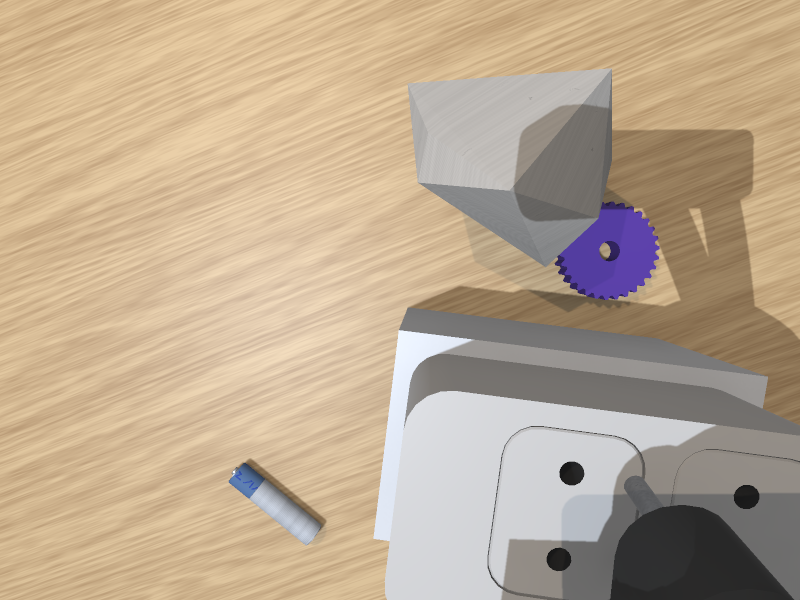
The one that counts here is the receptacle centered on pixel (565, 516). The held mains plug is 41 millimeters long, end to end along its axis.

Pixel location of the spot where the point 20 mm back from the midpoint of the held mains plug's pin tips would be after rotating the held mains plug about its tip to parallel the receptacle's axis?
[668, 577]
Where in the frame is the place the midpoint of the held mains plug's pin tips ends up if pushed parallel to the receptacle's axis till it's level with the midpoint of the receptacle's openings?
[626, 520]
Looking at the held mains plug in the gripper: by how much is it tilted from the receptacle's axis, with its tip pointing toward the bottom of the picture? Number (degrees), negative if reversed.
-9
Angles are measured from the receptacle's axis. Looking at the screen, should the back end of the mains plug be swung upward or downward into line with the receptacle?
upward
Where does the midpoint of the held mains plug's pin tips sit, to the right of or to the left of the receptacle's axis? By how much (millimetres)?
Right, 12.7 mm
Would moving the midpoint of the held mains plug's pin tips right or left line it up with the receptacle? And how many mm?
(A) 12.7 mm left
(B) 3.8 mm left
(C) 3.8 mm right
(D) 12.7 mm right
A
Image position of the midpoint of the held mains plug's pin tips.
[629, 525]
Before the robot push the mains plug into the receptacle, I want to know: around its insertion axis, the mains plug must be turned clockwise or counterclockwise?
Clockwise
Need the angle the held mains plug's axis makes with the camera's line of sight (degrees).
39 deg
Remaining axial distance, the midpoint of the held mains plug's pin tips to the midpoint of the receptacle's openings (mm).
2.0 mm
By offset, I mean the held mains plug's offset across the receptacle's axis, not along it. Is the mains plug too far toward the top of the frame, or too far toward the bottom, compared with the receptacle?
Too far toward the bottom
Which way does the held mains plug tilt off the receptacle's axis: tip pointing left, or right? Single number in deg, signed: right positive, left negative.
-2
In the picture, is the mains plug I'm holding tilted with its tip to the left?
Yes
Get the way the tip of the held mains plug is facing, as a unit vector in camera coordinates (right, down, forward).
[0.01, -0.24, 0.97]
